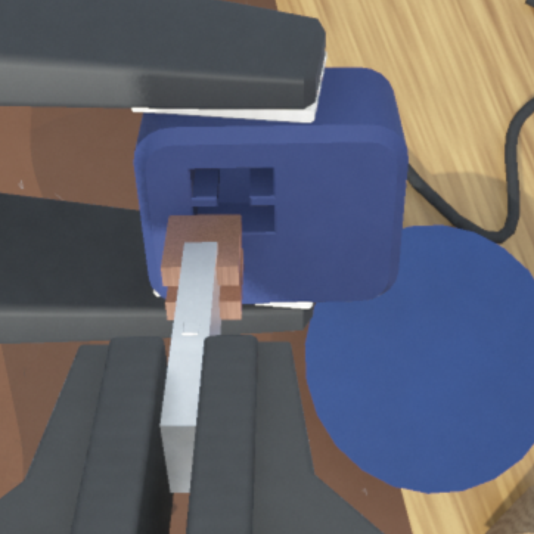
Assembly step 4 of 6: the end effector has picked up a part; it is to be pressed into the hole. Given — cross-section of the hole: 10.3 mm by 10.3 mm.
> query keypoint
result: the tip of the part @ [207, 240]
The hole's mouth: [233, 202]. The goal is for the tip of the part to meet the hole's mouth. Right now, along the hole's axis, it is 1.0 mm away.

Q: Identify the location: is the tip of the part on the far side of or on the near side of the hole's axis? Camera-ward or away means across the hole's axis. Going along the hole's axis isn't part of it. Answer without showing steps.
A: Far side

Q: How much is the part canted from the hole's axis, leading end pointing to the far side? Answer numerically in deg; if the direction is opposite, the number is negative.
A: -2.3

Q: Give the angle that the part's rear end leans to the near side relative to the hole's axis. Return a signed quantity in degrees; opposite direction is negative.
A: -2.3

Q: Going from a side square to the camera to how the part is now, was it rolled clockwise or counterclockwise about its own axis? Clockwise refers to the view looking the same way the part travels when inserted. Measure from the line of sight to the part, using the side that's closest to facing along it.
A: Counterclockwise

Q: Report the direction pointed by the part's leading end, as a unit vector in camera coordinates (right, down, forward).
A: [-0.04, -0.61, 0.79]

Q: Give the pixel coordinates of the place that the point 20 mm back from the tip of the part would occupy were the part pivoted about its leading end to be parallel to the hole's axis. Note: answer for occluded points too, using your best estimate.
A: [197, 358]

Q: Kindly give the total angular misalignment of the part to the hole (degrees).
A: 2.4°
